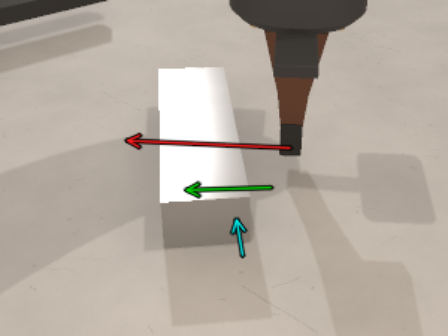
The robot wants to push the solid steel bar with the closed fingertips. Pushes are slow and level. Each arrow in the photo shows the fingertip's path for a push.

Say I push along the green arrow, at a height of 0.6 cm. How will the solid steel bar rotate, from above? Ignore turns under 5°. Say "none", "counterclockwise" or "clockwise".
clockwise
